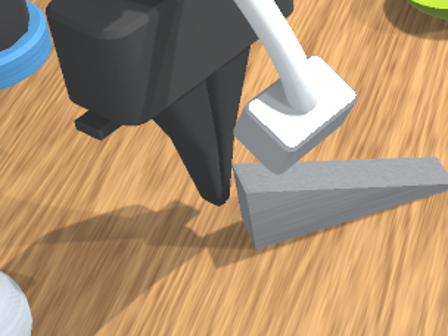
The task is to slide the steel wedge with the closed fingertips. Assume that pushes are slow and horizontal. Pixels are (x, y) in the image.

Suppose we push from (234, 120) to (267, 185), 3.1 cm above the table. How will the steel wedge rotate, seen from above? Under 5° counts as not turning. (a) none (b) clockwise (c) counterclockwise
c
